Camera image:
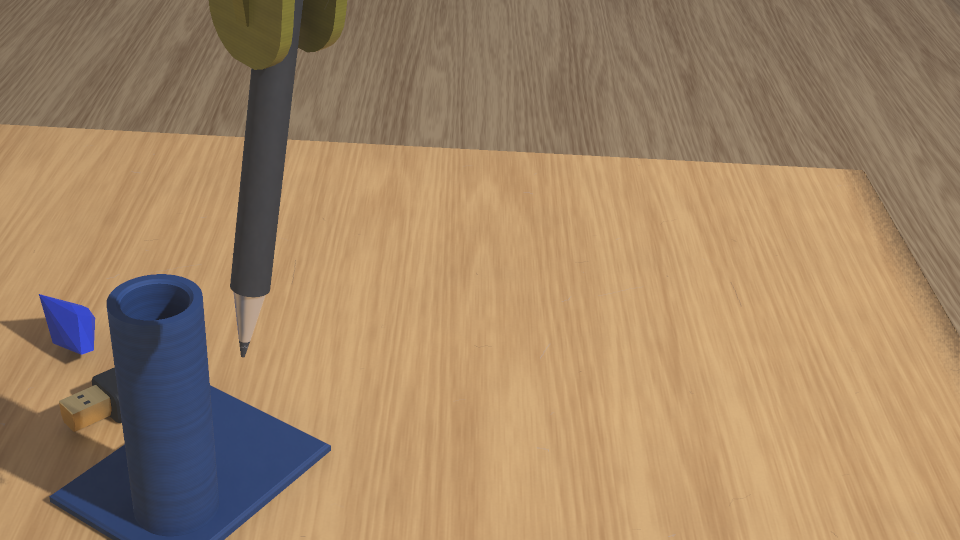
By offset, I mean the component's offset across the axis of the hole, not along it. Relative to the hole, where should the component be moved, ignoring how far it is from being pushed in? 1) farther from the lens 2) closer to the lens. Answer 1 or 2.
1
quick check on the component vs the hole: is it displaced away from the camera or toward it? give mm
toward the camera, 35.9 mm
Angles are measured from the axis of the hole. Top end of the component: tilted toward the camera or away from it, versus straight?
Away
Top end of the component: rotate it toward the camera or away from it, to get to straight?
Toward
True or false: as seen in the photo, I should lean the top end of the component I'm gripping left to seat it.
True
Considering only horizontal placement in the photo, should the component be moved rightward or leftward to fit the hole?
It should be moved leftward.
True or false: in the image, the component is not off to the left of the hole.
True
